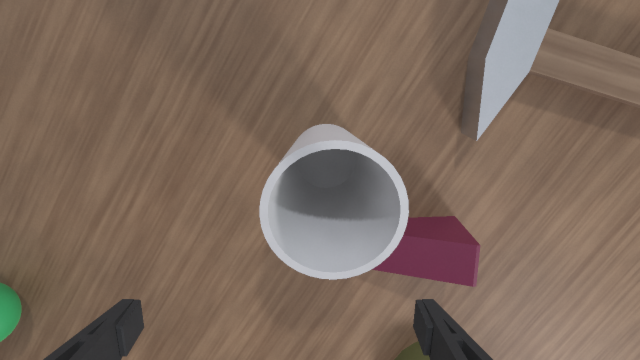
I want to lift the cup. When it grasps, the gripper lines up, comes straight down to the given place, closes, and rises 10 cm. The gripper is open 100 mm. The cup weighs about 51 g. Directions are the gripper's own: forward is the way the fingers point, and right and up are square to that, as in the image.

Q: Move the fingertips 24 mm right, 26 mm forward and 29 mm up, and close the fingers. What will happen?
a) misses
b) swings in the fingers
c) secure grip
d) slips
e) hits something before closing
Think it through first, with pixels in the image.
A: Open fingertips: (218, 213) and (461, 214)
Their height above the table: 96 mm
Way in: clear.
Between the pads: nothing. They close 3 mm short of it.
Answer: a

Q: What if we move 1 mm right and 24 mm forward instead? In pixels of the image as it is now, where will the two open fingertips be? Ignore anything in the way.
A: (167, 278) and (403, 279)
